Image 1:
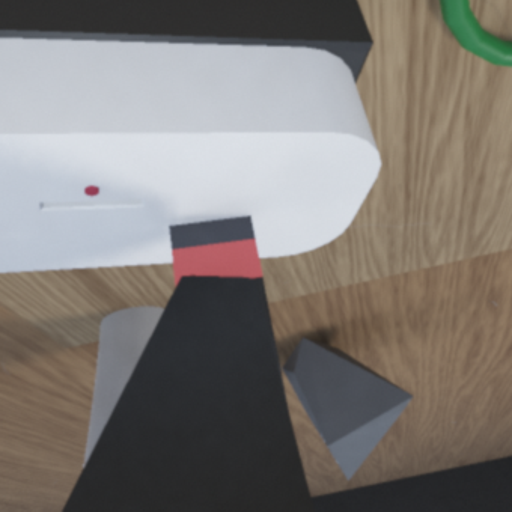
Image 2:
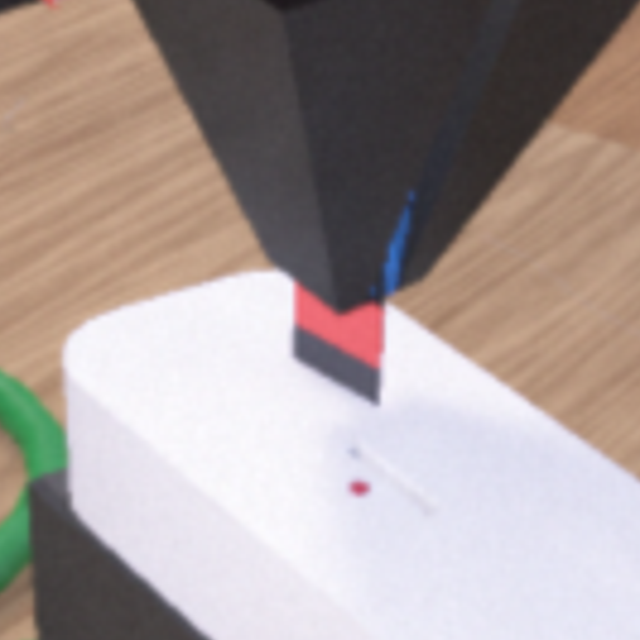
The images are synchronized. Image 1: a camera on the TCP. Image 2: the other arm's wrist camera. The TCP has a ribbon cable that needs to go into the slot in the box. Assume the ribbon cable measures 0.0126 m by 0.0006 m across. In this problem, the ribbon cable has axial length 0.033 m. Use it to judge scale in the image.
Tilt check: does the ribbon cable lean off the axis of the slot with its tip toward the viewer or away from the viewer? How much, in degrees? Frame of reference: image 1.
3 deg toward
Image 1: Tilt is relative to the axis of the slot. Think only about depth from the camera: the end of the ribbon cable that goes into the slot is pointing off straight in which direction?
Toward the camera
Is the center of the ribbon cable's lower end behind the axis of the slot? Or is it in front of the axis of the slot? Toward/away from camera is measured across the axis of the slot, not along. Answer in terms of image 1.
Behind
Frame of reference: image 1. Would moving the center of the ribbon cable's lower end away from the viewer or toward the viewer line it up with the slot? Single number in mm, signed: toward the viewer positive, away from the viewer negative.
6.2
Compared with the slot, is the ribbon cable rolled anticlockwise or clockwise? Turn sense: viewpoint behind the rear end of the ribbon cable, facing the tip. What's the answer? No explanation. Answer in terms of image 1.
Anticlockwise
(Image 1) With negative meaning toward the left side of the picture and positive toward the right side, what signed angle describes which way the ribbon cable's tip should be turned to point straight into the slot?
+2°
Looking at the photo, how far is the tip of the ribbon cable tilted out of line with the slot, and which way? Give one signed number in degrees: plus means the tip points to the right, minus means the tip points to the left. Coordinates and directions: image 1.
-2°
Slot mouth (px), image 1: (93, 205)
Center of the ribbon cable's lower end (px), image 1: (210, 221)
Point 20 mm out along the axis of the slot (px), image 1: (91, 346)
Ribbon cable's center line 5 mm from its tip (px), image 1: (215, 251)
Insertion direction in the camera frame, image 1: [-0.16, -0.80, 0.58]
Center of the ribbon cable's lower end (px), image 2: (335, 380)
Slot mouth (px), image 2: (393, 478)
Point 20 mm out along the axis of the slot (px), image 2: (401, 282)
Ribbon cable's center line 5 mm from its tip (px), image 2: (337, 333)
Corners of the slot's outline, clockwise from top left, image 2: (345, 447), (357, 443), (443, 509), (430, 514)
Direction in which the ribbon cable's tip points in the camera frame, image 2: [-0.06, 0.83, 0.55]
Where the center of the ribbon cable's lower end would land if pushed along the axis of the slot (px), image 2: (334, 384)
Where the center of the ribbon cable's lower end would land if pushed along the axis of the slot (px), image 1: (210, 219)
